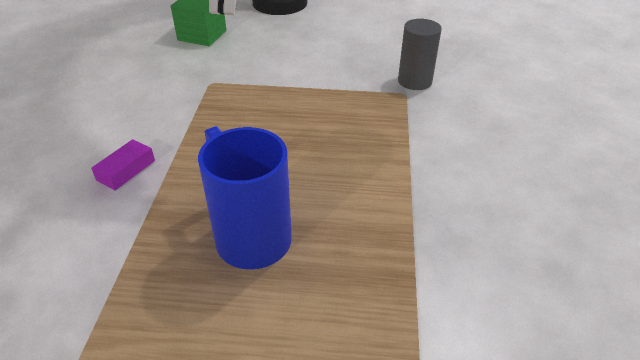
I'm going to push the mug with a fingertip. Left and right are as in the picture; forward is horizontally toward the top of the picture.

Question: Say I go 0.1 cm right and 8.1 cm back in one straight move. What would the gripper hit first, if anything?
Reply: Nothing
